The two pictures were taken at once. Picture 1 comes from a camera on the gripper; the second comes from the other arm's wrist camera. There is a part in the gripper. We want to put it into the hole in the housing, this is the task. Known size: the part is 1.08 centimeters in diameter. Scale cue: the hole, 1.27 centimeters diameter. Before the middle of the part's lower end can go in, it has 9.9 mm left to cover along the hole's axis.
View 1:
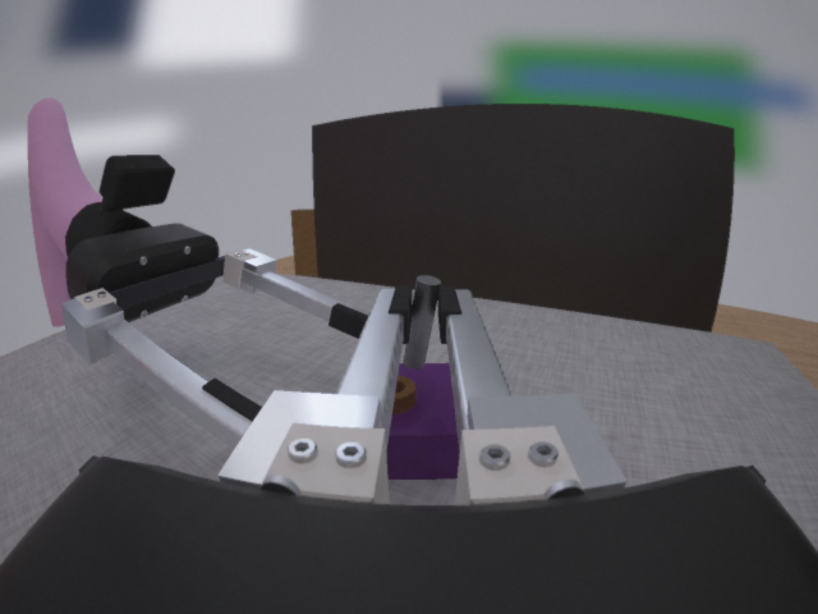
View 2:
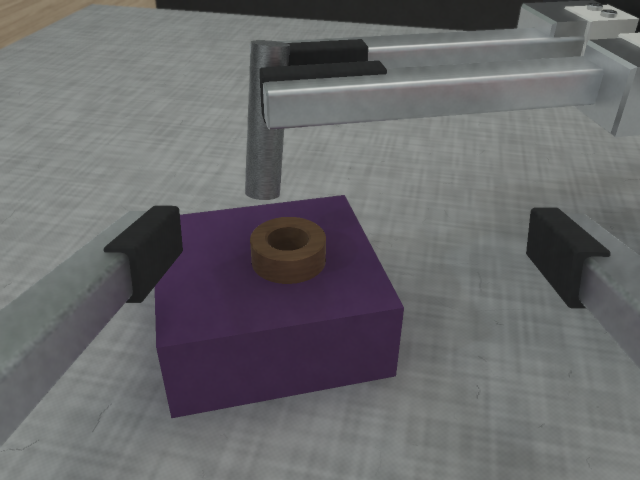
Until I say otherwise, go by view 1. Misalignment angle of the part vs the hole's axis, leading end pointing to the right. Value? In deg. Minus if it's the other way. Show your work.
Leading end at [413, 363]
30 mm back along its center line: [423, 309]
If it were straight, that would be at [413, 306]
The difference has a component of 9.4 px to the right
At about 2.16 px/mm, that's 9.4 / 2.16 = 4.4 mm
Its back end leans asin(4.4 / 30) = 8° that way, so its leading end points to the left
Answer: -8
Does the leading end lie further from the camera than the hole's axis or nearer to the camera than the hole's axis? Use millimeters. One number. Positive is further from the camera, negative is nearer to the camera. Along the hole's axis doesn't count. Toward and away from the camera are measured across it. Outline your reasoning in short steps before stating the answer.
View 1: leading end at [413, 363], hole at [392, 386]
View 2: leading end at [262, 193], hole at [288, 236]
Let g be the gap along the axis, d the offset away from view 1's camera, and s the offset to the right in view 1
s ≈ 11.0 mm
In view 1 it looks 11.0 mm out along the axis: 0.85 g + 0.52 d - 0.02 s = 11.0
In view 2 it looks -7.5 mm across the axis (right is positive): -0.98 d - 0.2 s = -7.5
Solving: g = 9.9 mm, d = 5.4 mm
Answer: 5.4
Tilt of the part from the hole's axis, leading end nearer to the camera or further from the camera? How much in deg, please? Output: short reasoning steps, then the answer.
Leading end at [413, 363]
30 mm back along its center line: [423, 309]
If it were straight, that would be at [413, 306]
The difference has a component of 2.7 px nearer to the camera
At about 0.71 px/mm, that's 2.7 / 0.71 = 3.8 mm
Its back end leans asin(3.8 / 30) = 7° that way, so its leading end points further from the camera
Answer: Further, 7°
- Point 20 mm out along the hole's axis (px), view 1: [391, 349]
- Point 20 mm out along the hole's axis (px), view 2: [286, 180]
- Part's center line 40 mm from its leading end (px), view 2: [269, 60]
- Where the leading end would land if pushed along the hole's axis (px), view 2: [264, 220]
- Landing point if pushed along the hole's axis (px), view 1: [414, 380]
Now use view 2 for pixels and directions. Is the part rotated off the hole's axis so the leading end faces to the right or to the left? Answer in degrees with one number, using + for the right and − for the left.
-6
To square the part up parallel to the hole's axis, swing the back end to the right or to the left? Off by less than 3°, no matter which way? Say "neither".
Left
